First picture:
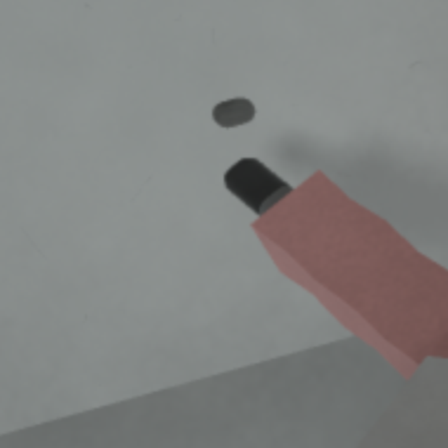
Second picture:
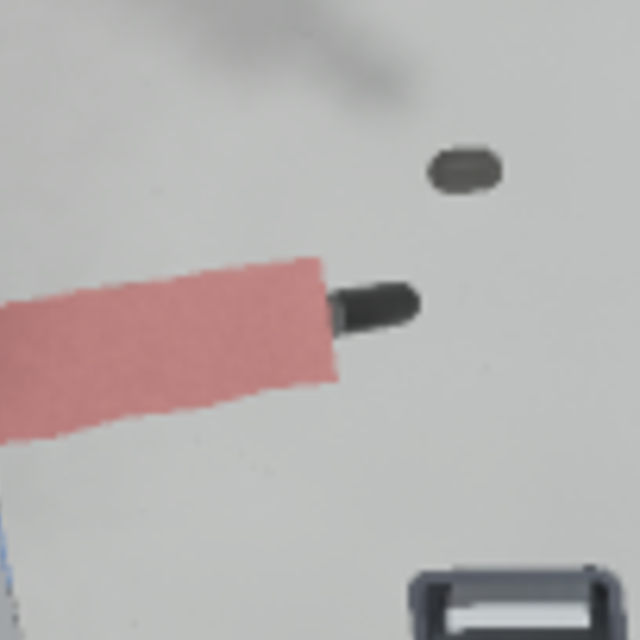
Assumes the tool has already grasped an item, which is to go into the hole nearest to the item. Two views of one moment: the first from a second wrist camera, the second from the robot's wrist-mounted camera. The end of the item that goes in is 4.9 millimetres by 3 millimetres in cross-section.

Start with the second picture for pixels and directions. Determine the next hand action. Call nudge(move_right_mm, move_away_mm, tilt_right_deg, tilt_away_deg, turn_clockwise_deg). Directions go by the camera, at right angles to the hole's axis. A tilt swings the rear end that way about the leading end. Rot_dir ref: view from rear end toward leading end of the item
nudge(2.1, -2.0, 34, 5, 9)
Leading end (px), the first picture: (238, 171)
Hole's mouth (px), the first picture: (233, 112)
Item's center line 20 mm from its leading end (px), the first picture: (336, 251)
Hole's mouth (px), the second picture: (464, 170)
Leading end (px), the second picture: (396, 303)
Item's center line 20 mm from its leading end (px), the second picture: (194, 338)
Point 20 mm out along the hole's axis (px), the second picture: (438, 269)
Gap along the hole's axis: 23 mm
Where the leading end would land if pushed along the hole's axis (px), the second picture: (430, 188)
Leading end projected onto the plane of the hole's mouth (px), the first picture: (250, 98)
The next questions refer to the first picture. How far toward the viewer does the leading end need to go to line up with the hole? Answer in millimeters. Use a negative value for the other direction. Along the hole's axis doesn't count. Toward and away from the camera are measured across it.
-2
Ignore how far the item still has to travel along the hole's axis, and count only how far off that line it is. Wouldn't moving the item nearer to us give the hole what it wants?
No
